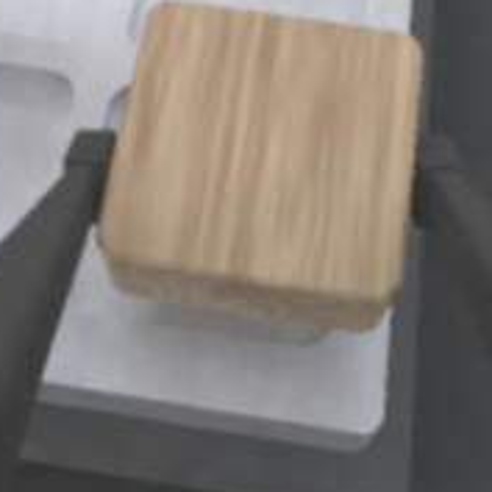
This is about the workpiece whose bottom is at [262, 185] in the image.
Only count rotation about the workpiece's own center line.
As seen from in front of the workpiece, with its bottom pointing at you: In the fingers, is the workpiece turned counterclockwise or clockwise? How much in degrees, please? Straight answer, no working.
8 deg counterclockwise
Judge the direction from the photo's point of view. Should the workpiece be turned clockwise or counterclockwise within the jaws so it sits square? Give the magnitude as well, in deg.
8 deg counterclockwise
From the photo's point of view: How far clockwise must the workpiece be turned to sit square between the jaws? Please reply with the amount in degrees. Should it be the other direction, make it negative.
-8
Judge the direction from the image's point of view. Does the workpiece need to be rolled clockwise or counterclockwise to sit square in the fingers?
Counterclockwise
